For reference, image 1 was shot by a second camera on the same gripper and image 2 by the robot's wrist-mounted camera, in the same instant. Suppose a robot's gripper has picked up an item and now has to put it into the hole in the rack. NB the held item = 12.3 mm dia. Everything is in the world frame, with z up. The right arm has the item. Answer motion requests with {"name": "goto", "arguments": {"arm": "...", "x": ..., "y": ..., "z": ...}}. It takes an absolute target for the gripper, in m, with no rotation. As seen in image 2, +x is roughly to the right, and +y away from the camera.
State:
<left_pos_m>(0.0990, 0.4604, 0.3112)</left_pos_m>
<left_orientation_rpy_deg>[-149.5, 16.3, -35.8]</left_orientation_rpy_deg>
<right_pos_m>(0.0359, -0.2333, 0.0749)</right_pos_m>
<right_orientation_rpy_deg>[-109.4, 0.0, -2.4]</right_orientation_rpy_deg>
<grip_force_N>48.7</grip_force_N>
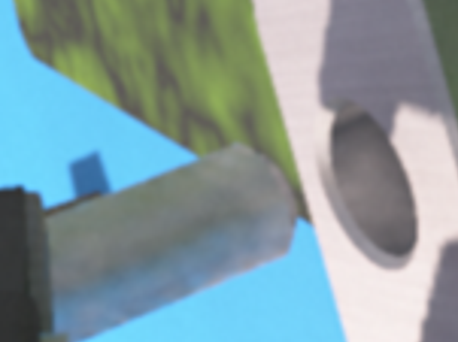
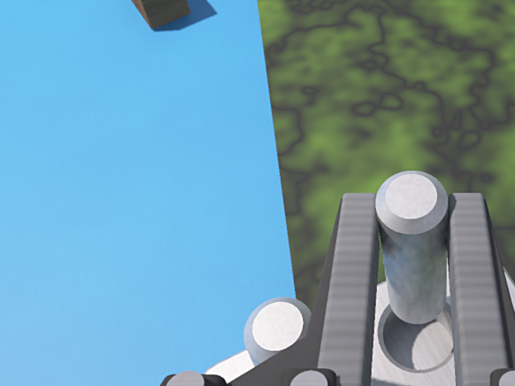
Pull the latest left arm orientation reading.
[-149.5, 16.3, -35.8]
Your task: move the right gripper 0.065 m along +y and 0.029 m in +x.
{"name": "goto", "arguments": {"arm": "right", "x": 0.0649, "y": -0.1683, "z": 0.0749}}
